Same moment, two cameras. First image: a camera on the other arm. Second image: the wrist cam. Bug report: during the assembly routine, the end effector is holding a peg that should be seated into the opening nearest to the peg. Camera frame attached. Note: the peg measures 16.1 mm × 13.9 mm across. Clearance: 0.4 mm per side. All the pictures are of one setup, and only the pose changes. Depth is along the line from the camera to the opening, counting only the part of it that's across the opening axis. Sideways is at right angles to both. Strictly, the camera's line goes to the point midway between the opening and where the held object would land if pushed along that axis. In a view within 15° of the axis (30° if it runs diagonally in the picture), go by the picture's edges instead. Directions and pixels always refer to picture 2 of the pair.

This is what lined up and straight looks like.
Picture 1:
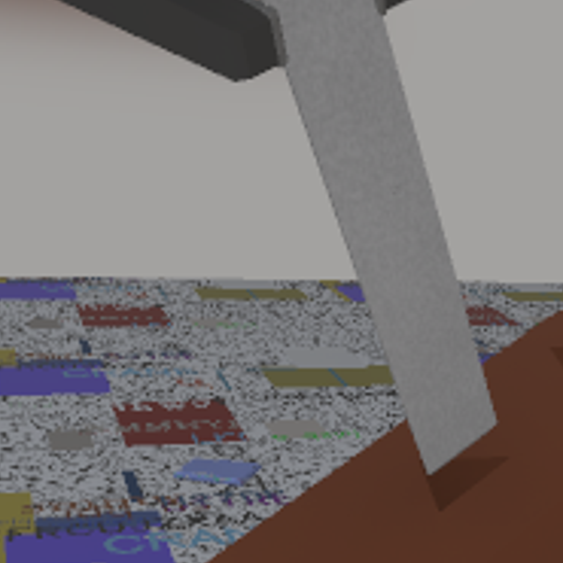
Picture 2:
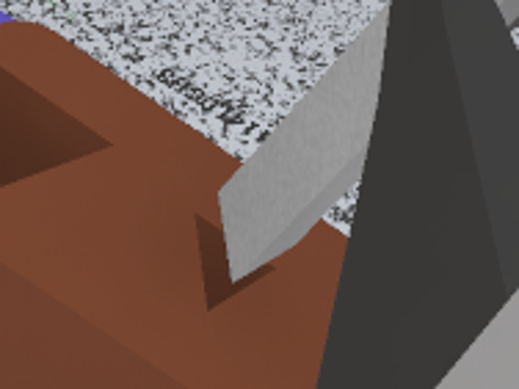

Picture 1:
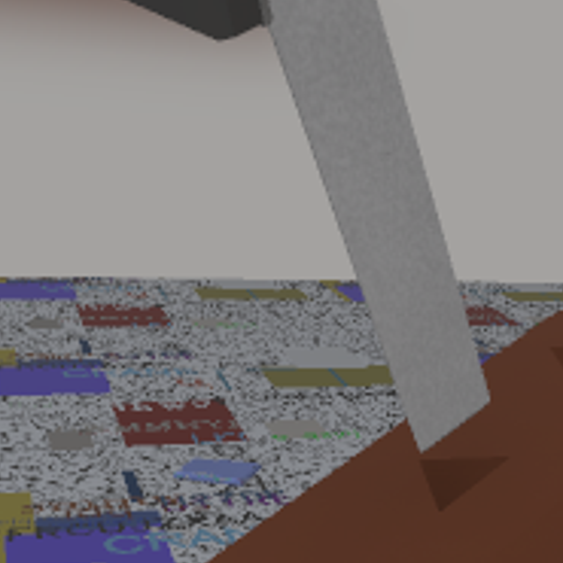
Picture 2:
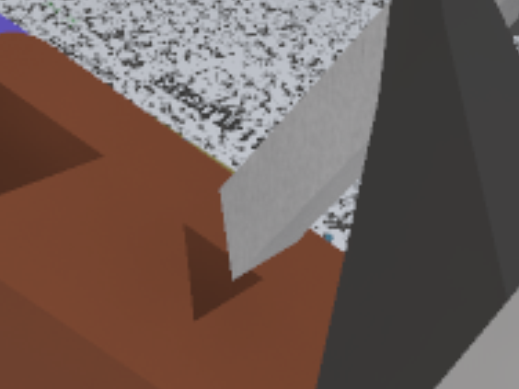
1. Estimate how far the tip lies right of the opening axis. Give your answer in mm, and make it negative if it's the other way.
0
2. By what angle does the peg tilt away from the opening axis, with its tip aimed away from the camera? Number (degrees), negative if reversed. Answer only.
0
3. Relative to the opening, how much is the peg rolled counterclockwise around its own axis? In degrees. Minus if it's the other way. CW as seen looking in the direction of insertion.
0
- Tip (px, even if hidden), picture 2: (246, 239)
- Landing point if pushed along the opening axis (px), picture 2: (214, 273)
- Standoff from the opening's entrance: 10 mm

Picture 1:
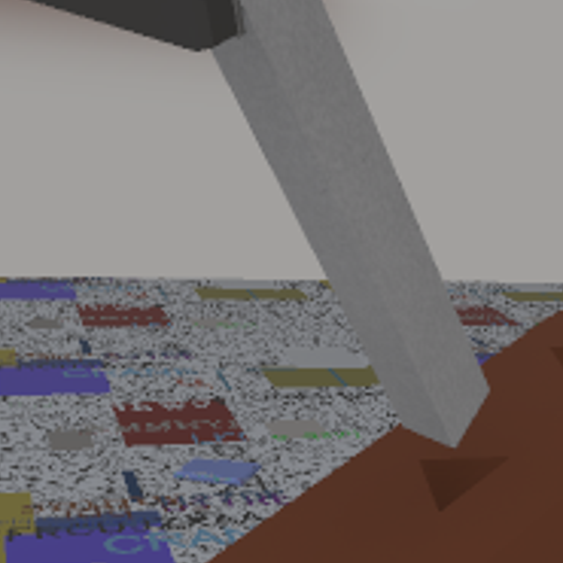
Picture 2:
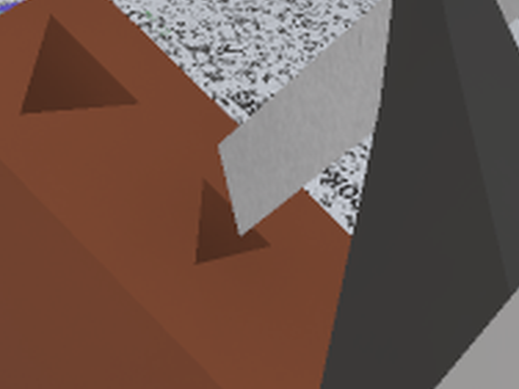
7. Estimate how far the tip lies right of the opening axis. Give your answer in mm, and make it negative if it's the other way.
-2
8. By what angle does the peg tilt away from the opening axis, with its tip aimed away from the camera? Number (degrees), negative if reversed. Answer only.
6
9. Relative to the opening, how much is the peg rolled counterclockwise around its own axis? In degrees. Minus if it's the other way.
24
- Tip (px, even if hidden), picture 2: (247, 190)
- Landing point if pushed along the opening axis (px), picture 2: (220, 219)
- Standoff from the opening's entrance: 9 mm

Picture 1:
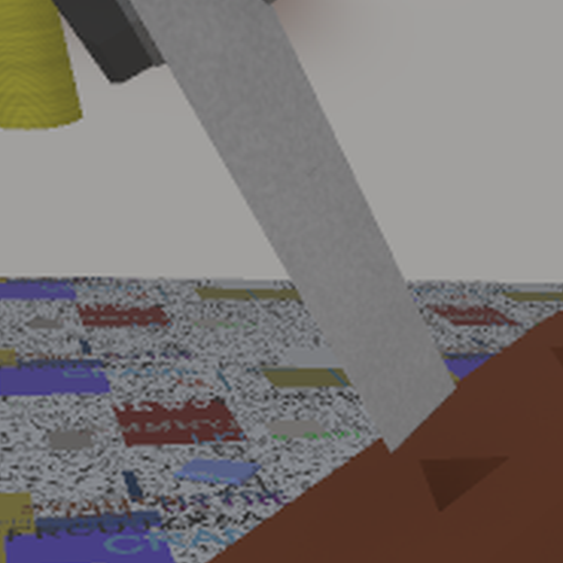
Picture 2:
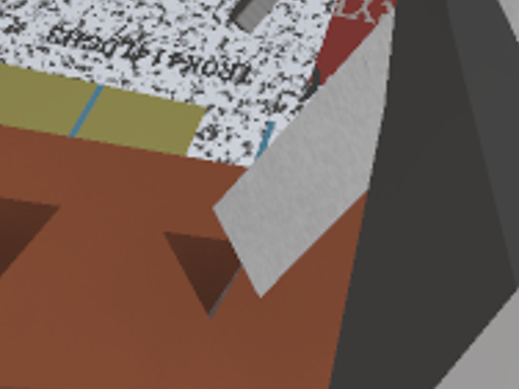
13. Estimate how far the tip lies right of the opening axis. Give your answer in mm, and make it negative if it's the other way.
5
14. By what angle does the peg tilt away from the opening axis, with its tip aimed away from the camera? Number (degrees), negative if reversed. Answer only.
-6
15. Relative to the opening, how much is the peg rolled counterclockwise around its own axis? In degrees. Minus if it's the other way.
0
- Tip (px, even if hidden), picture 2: (252, 247)
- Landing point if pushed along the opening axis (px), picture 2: (225, 288)
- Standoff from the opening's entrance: 12 mm
